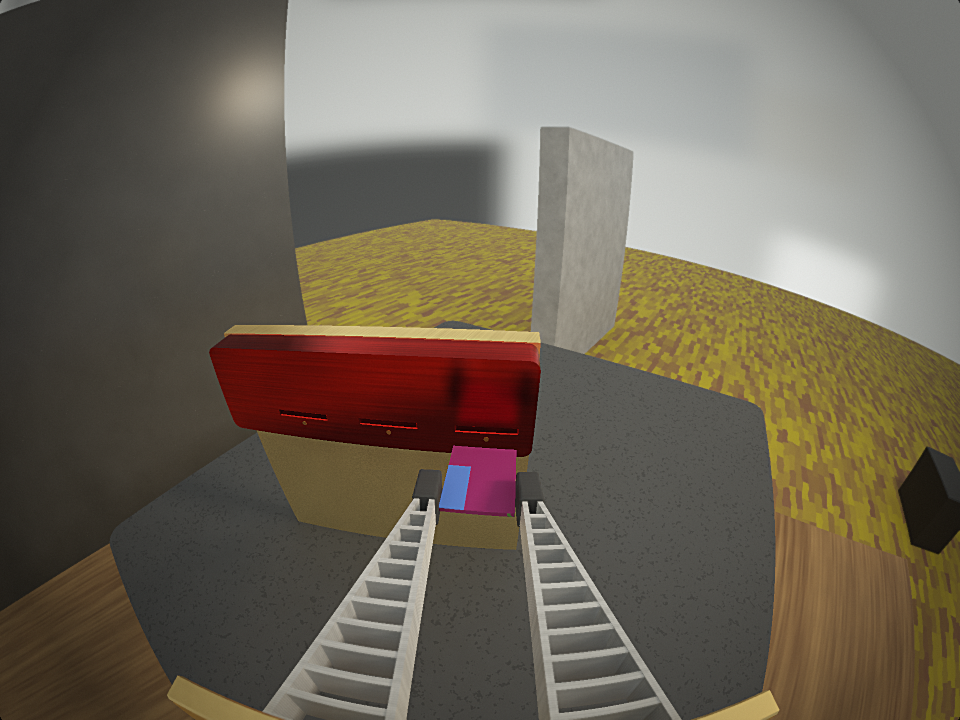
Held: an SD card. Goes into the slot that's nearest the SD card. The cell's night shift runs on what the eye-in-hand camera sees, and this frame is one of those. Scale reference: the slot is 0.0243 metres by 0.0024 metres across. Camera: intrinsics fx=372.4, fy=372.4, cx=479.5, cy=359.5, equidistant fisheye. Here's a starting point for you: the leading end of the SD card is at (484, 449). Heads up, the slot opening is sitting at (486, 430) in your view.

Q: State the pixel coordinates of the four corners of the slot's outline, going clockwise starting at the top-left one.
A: (455, 426), (517, 429), (517, 434), (455, 431)
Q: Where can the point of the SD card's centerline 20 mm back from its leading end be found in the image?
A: (479, 486)
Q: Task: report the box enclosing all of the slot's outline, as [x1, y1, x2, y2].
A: [455, 426, 517, 434]
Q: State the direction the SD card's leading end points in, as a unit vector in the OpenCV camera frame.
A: [0.09, -0.43, 0.90]
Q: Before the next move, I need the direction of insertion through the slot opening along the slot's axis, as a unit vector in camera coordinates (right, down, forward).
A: [0.08, -0.48, 0.87]
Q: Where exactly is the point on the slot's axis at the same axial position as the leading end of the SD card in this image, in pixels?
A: (485, 443)
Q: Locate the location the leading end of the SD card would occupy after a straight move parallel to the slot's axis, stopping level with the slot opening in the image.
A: (486, 436)
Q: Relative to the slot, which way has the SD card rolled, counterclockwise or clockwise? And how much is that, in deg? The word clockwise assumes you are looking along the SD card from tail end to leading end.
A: 0°
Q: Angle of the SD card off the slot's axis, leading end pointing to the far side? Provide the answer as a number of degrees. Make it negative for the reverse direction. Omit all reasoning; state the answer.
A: +3
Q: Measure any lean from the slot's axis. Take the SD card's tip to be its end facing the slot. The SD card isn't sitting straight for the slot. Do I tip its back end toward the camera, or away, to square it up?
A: Away
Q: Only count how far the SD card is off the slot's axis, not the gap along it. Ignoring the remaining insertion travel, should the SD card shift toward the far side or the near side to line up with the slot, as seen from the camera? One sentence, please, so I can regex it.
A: It should shift toward the near side.
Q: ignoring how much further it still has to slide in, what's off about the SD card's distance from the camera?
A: it's too far
